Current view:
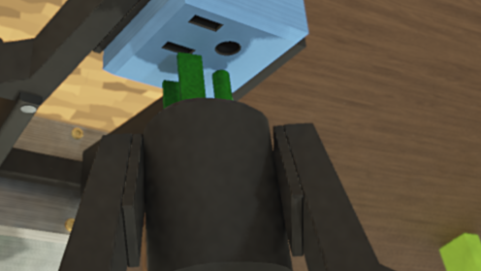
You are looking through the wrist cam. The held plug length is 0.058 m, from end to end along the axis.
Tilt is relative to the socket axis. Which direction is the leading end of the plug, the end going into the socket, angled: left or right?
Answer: left

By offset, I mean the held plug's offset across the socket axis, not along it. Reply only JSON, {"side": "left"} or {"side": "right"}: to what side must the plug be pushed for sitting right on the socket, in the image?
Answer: {"side": "right"}

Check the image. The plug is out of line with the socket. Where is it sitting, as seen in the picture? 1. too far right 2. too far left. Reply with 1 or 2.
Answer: 2

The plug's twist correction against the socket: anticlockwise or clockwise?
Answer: The twist correction is clockwise.

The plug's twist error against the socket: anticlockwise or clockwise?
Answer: The twist error is anticlockwise.

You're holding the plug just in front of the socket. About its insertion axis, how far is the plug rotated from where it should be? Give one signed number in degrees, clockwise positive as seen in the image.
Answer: -13°

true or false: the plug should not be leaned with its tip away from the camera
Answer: true

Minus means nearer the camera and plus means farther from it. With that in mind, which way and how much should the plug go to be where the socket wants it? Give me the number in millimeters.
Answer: -10.7 mm

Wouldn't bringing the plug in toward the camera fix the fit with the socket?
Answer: Yes
